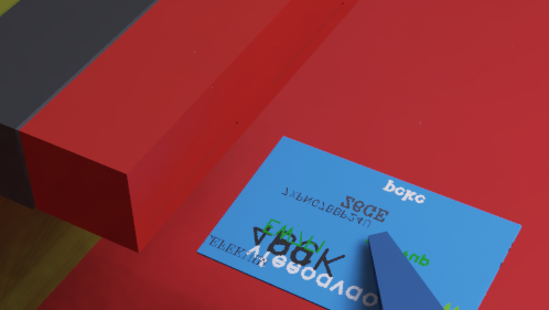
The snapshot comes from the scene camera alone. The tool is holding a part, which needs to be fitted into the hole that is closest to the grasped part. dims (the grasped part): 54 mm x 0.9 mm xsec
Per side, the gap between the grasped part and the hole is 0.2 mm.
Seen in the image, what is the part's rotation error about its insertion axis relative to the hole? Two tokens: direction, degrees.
anticlockwise 6
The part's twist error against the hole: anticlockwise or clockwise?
The twist error is anticlockwise.
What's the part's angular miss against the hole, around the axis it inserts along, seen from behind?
6 degrees counterclockwise
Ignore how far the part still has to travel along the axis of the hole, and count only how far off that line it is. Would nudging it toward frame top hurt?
No
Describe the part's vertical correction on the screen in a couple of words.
Move it up
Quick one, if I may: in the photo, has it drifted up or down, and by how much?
Down, 0.8 mm
